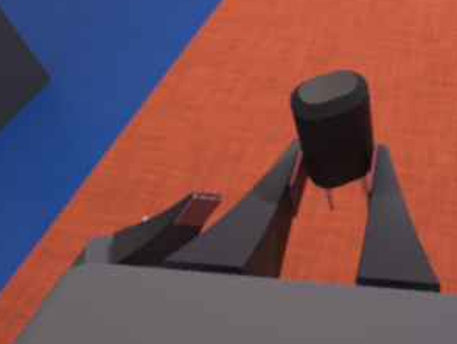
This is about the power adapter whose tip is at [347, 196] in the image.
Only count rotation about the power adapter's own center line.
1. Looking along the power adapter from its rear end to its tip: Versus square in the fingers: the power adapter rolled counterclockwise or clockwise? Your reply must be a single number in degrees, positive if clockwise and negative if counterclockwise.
-27

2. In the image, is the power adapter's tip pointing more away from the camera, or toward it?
Away
